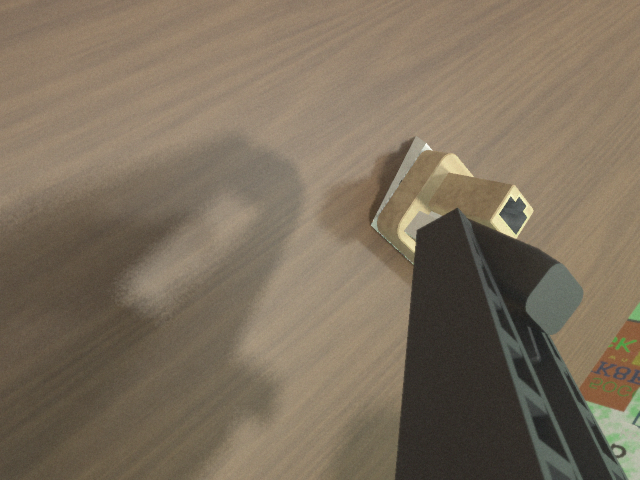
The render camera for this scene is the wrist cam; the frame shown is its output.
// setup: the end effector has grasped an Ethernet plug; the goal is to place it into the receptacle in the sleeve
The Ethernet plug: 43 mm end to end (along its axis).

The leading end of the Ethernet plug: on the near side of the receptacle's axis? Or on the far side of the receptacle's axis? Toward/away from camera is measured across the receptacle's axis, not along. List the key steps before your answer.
Tip at [423, 232], receptacle at [513, 215]
Gap along the axis ≈ 8.6 mm
Pushed straight in, it lands at [402, 225]
Its miss has a component of 103.0 px to the near side
Scale that way ≈ 2.34 px/mm
Offset = 103.0 / 2.34 = 44.0 mm
So: Near side
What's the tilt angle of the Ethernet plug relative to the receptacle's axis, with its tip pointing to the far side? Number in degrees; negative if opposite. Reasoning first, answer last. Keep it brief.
Tip at [423, 232]
30 mm back along its center line: [507, 275]
If it were straight, that would be at [516, 263]
The difference has a component of 4.2 px to the near side
At about 2.89 px/mm, that's 4.2 / 2.89 = 1.5 mm
Its tail end leans asin(1.5 / 30) = 3° that way, so its tip points to the far side
So: +3
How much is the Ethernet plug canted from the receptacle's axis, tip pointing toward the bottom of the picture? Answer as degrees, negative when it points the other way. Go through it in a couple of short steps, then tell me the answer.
Tip at [423, 232]
30 mm back along its center line: [507, 275]
If it were straight, that would be at [516, 263]
The difference has a component of 14.1 px toward the bottom of the picture
At about 4.61 px/mm, that's 14.1 / 4.61 = 3.1 mm
Its tail end leans asin(3.1 / 30) = 6° that way, so its tip points toward the top of the picture
So: -6
